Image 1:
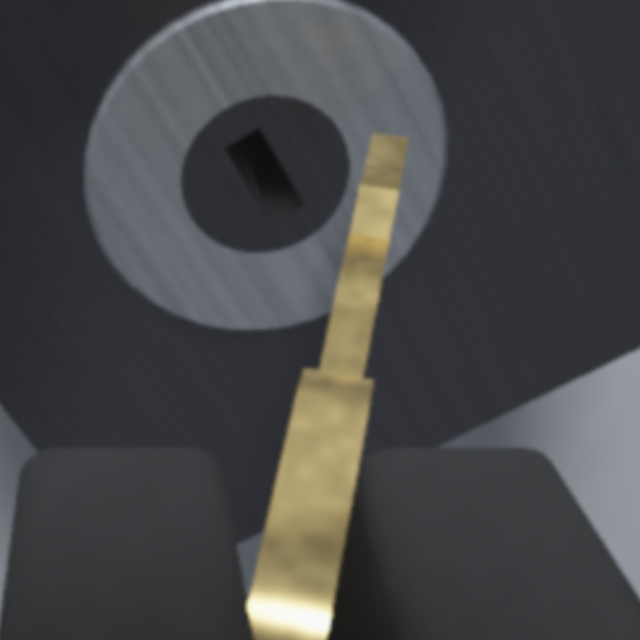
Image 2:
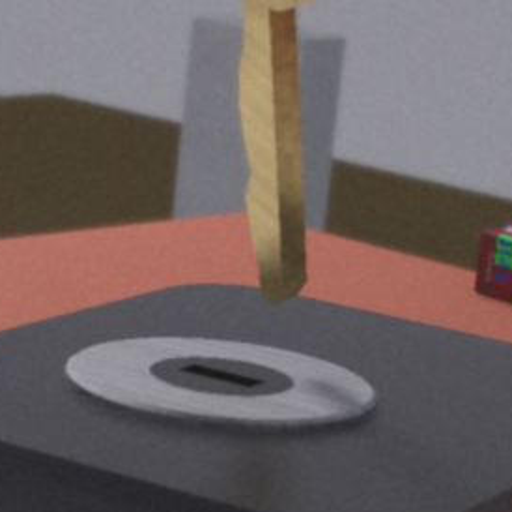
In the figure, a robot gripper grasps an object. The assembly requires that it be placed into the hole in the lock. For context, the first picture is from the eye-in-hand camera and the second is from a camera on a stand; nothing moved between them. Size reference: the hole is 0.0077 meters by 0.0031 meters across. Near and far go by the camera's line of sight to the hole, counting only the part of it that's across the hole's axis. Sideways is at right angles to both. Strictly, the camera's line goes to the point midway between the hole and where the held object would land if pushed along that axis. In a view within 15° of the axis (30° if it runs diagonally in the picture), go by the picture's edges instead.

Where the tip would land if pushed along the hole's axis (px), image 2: (271, 360)
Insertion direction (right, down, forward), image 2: [-0.09, 0.96, 0.28]
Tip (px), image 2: (278, 295)
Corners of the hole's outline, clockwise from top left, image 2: (176, 370), (194, 364), (267, 382), (250, 388)
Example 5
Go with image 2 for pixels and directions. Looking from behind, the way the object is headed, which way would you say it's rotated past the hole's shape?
Clockwise.
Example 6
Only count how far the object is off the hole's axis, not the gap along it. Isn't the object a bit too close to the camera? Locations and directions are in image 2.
No
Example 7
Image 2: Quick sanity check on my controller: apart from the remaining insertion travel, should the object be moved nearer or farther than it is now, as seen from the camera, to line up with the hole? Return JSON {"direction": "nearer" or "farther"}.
{"direction": "nearer"}
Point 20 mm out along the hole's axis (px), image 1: (306, 300)
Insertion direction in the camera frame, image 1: [0.00, -0.58, 0.82]
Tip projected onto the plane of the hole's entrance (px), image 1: (371, 116)
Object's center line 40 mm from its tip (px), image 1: (298, 579)
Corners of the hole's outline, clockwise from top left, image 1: (223, 148), (259, 126), (305, 204), (270, 224)
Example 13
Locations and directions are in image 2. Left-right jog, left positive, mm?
4 mm
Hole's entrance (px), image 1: (264, 176)
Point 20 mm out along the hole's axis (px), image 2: (244, 155)
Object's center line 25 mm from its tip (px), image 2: (266, 48)
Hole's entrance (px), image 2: (221, 376)
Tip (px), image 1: (388, 148)
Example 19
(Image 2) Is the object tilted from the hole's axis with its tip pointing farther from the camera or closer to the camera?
Farther
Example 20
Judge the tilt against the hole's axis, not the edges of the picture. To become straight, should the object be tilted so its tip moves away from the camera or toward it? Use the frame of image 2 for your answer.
It should be tilted so its tip moves toward the camera.
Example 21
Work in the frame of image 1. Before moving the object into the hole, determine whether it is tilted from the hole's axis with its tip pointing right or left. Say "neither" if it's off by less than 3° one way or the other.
Right
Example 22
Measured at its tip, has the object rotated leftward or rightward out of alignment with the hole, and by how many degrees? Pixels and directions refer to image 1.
Rightward, 21°
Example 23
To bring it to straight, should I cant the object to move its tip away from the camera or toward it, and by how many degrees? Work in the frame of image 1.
Tip away from the camera, 4°
